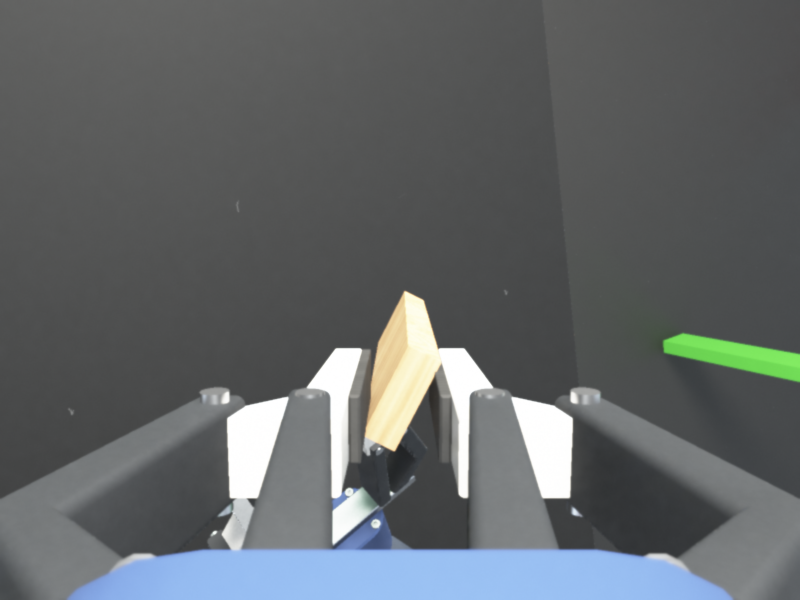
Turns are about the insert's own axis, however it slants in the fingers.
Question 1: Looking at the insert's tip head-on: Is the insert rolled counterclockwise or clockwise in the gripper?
counterclockwise

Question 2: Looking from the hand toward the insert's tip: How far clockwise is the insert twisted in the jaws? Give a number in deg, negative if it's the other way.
27

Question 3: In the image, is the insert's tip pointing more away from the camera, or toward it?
away
